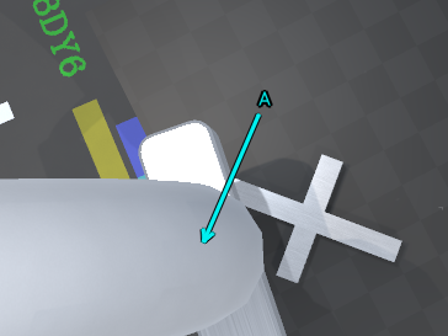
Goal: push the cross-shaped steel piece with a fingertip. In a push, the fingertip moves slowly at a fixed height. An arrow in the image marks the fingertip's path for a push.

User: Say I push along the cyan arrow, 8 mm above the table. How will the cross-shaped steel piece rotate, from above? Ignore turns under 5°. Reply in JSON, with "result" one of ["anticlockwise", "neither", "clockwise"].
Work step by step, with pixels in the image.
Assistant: The push goes from [258, 115] to [204, 240].
In the image, it goes mostly down.
The center of mass is at [310, 218].
The push's line passes left of the center of mass.
Pushing down, left of the center of mass, turns it counterclockwise.
Answer: {"result": "anticlockwise"}
